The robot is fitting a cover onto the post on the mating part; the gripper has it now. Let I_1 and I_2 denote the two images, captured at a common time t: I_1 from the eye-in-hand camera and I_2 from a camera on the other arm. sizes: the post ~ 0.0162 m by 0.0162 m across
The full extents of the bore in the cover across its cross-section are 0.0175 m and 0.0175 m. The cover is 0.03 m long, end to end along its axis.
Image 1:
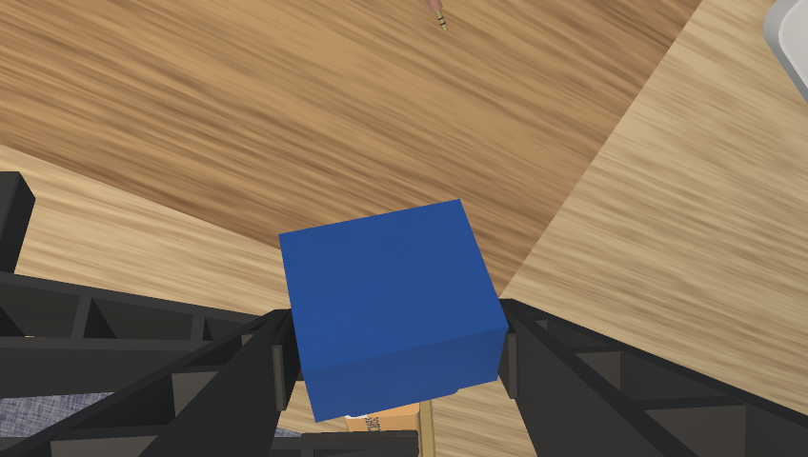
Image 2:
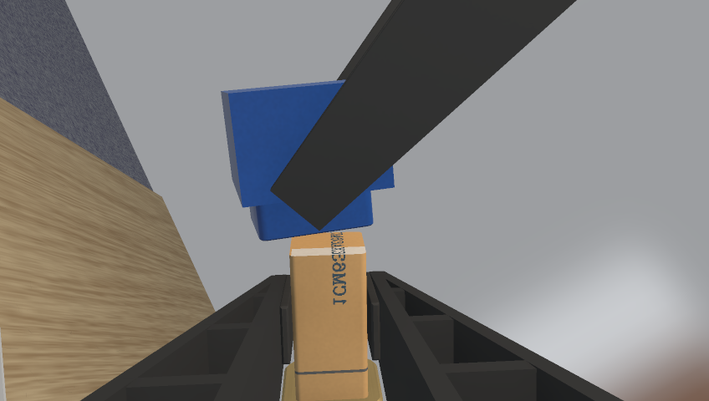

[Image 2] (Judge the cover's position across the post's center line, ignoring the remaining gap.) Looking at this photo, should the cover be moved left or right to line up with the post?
It should be moved right.
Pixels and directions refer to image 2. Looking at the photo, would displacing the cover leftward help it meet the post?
No
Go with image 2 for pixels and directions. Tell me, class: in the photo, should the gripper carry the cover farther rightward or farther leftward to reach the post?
It should carry it farther rightward.
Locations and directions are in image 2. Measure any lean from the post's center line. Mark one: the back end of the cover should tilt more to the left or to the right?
right
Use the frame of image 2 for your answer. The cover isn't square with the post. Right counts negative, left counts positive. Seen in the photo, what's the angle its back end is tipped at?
4°
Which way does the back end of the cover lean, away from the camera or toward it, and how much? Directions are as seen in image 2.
Away from the camera, 2 degrees.
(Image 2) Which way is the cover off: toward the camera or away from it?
Away from the camera, 2.9 mm.
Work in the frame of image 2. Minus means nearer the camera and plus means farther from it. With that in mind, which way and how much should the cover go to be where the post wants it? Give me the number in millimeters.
-2.9 mm
